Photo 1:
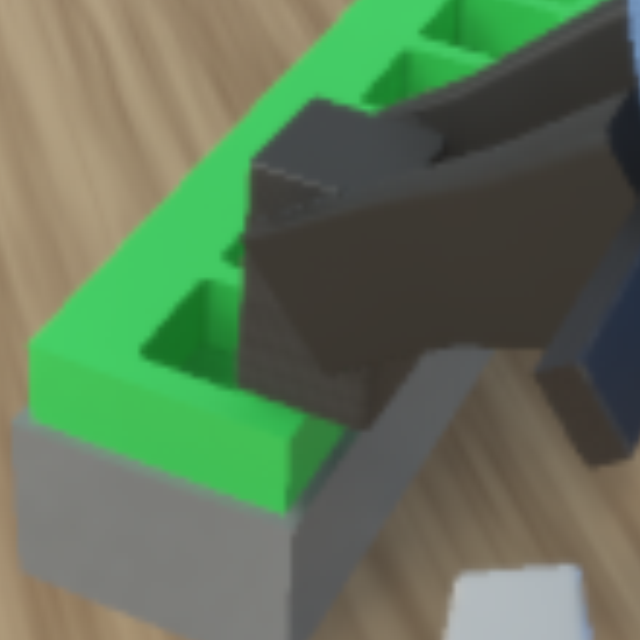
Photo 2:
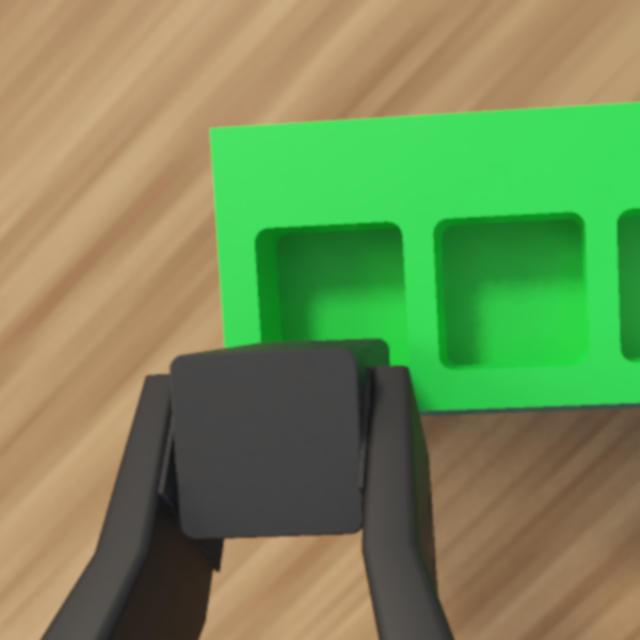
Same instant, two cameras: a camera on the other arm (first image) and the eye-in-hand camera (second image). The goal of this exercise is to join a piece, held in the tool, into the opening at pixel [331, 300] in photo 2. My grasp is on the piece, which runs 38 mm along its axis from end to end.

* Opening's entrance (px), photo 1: (234, 337)
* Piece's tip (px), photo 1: (328, 372)
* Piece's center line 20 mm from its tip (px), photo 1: (339, 259)
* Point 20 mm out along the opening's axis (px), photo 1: (238, 228)
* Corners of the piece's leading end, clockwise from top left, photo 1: (294, 312), (423, 356), (365, 436), (230, 387)
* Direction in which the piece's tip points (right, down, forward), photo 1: [-0.14, 0.87, 0.47]
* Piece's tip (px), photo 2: (321, 411)
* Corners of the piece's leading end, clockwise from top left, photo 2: (246, 343), (389, 337), (396, 479), (254, 484)
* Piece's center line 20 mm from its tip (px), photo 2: (296, 427)
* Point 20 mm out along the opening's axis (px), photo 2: (301, 299)
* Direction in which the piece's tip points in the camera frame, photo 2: [0.03, -0.11, 0.99]
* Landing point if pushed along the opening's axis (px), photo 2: (323, 410)
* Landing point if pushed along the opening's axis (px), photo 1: (328, 380)

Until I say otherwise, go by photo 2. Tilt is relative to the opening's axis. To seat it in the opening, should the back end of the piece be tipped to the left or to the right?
left

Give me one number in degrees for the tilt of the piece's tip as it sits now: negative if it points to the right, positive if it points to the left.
+3°

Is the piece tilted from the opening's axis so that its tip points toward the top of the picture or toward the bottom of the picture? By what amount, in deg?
0°

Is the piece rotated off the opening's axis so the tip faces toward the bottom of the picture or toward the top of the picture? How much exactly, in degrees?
0°

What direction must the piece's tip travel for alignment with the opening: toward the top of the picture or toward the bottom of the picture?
Up

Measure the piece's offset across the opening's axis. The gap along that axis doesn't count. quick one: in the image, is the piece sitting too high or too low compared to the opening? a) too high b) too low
b
